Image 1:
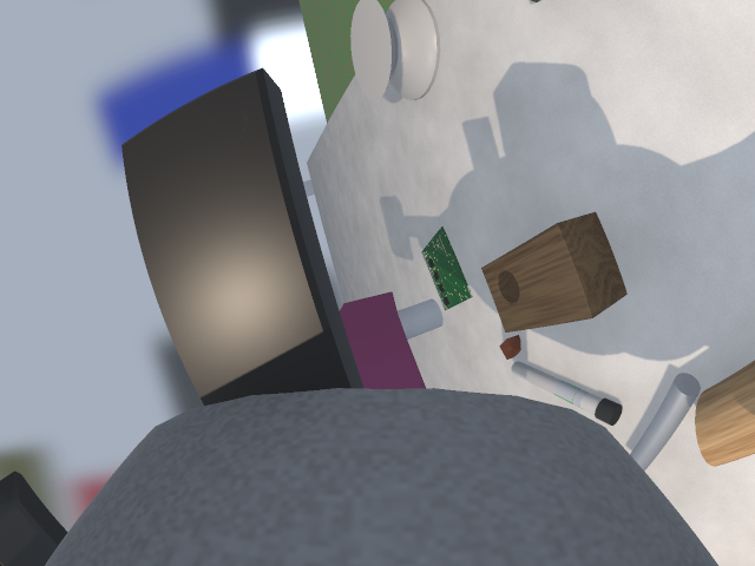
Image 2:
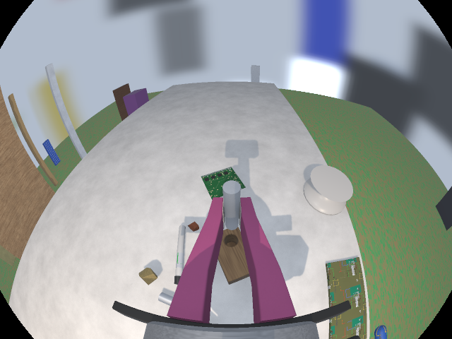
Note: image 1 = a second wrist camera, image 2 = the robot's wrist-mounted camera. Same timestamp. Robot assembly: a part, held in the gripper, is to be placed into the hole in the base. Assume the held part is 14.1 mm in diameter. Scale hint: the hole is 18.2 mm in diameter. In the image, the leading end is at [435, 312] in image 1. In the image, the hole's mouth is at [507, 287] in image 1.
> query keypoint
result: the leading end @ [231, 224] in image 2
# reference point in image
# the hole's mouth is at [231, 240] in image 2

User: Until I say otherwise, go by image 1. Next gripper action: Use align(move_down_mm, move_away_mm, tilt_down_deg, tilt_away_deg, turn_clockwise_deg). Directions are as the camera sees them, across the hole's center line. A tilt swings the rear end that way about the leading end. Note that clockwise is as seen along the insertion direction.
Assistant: align(1.2, -0.3, 0, 0, 0)
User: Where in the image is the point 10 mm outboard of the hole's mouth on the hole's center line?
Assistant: [492, 293]
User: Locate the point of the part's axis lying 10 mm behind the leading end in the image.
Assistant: [417, 319]
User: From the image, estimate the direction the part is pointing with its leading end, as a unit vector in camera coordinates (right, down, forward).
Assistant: [0.93, -0.30, 0.23]
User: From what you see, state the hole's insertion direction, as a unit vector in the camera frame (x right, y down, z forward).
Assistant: [0.93, -0.30, 0.23]
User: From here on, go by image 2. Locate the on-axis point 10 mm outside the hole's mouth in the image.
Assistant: [231, 237]
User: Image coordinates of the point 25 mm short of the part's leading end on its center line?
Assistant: [231, 212]
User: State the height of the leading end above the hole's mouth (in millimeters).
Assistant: 43.9 mm
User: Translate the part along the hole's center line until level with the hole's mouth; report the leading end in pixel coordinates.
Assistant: [232, 239]
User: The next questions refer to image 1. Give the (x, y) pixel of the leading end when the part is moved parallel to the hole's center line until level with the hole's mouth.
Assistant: [505, 285]
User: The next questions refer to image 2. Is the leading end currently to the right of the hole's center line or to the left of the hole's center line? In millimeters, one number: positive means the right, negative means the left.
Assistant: 1.0
